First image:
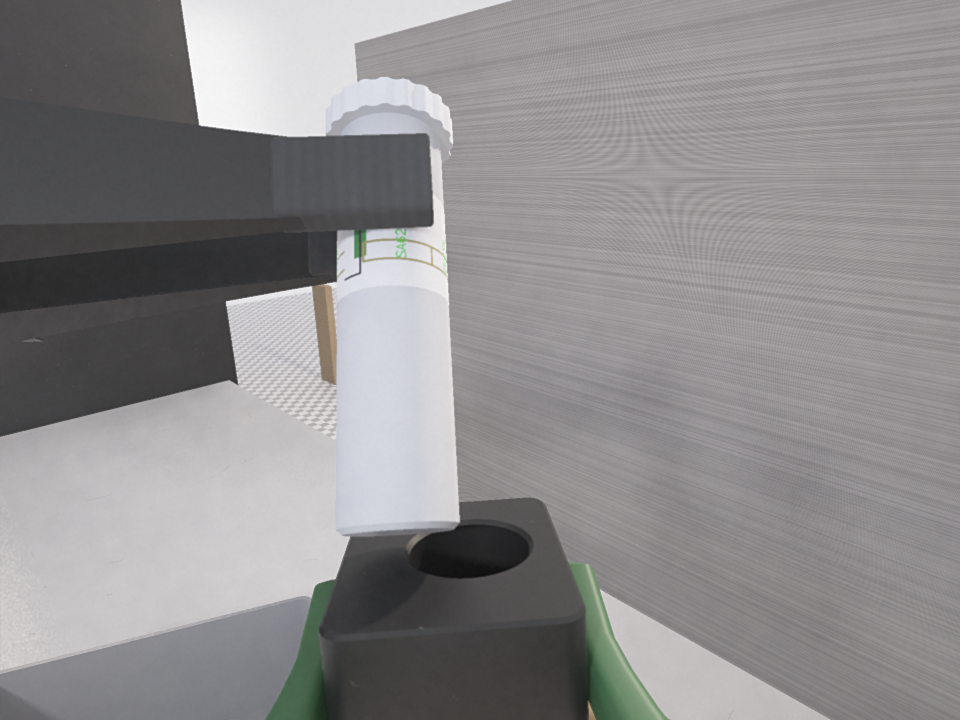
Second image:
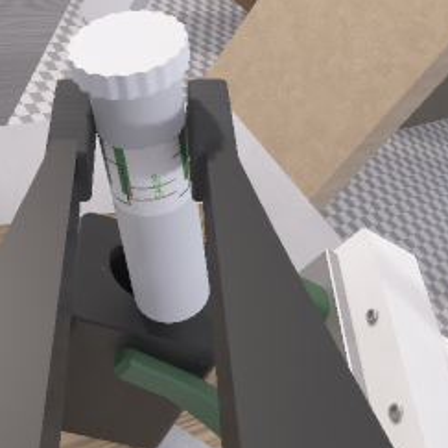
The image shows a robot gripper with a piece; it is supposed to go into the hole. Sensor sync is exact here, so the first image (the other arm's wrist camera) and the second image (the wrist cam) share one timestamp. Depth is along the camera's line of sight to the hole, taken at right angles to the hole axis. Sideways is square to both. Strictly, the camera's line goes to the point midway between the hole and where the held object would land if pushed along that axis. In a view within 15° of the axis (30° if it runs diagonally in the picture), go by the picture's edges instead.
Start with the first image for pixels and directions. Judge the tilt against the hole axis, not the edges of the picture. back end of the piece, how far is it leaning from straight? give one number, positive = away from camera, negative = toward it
+27°

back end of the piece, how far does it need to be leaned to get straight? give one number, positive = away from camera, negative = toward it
-27°

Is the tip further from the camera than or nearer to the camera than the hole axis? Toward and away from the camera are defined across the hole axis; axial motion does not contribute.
nearer

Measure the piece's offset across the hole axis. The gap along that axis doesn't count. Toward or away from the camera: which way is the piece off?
Toward the camera

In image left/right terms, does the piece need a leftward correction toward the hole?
No
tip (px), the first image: (398, 532)
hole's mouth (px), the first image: (469, 545)
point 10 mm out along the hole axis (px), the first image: (466, 493)
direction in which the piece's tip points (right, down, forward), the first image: [0.06, 0.95, -0.30]
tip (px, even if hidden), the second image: (172, 293)
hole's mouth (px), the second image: (146, 267)
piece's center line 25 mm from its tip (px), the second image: (160, 230)
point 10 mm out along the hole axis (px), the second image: (157, 246)
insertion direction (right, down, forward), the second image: [-0.33, 0.75, 0.57]
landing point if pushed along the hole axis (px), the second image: (164, 306)
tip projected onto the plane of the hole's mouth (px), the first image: (401, 566)

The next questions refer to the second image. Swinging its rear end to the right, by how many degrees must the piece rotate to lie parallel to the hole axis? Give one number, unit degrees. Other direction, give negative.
25
